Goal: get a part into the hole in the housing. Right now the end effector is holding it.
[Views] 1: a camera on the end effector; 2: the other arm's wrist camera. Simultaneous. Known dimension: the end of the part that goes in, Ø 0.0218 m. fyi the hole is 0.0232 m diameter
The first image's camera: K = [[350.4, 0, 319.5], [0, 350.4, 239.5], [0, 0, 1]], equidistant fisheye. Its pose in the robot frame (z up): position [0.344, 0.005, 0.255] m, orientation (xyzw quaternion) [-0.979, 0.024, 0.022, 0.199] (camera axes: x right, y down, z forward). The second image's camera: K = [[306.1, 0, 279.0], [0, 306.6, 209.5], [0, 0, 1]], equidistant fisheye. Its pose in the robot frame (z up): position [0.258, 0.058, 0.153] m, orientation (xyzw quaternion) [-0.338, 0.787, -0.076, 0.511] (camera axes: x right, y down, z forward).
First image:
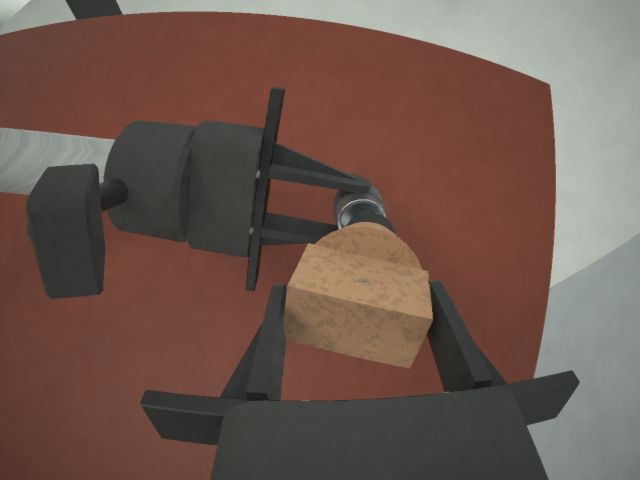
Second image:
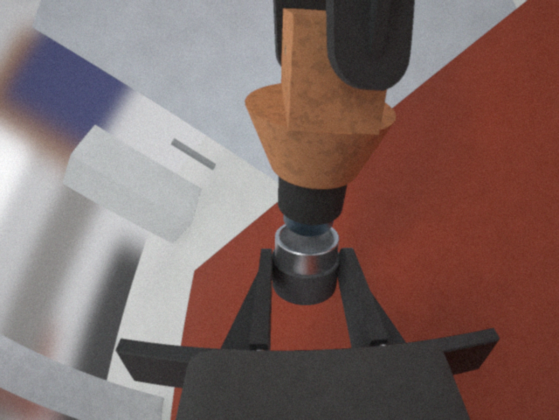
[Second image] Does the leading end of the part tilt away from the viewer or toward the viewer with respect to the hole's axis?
away
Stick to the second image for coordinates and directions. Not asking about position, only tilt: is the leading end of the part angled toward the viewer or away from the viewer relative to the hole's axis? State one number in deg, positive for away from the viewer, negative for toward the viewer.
11
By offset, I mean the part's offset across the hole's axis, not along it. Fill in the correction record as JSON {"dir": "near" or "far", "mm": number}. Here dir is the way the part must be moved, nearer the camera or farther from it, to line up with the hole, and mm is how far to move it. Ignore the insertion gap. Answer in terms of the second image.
{"dir": "near", "mm": 4.8}
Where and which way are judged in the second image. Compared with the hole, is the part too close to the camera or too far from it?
Too far
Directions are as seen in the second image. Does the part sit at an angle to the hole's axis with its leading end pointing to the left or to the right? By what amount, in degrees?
left, 3°
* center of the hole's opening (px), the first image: [361, 222]
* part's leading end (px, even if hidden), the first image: [371, 228]
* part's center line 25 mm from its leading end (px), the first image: [367, 250]
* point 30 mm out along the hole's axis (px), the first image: [368, 249]
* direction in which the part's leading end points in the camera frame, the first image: [0.20, -0.45, 0.87]
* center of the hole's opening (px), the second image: [307, 235]
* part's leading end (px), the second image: [308, 220]
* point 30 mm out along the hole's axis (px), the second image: [310, 168]
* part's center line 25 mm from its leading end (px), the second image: [313, 170]
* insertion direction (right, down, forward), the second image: [0.00, 0.88, 0.47]
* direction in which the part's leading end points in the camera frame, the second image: [-0.03, 0.77, 0.63]
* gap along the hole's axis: 4.8 mm
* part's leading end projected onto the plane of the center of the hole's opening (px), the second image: [307, 229]
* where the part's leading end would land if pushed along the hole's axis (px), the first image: [370, 224]
